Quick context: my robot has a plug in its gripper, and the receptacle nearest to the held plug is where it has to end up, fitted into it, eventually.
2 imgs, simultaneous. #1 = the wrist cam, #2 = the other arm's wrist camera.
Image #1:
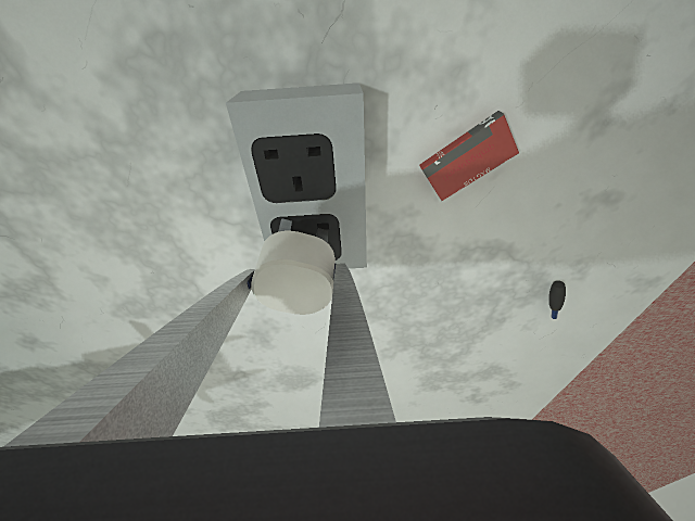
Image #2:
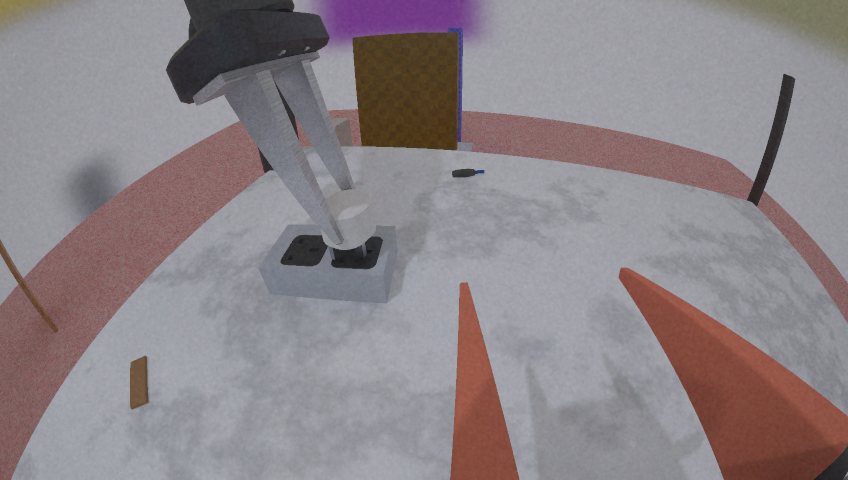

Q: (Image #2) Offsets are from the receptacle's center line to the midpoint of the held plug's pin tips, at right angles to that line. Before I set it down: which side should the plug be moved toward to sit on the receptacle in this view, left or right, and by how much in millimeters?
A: Right, 3.2 millimeters
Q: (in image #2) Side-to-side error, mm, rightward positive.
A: -3.2 mm
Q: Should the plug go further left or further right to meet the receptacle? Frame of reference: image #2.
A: right
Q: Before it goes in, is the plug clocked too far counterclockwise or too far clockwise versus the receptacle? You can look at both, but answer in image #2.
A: clockwise
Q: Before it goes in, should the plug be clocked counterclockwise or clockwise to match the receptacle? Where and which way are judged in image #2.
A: counterclockwise
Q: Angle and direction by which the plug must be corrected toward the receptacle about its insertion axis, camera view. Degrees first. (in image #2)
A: 22° counterclockwise
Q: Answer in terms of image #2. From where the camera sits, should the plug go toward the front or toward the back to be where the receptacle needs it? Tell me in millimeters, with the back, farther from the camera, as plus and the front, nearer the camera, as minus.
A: +2.7 mm
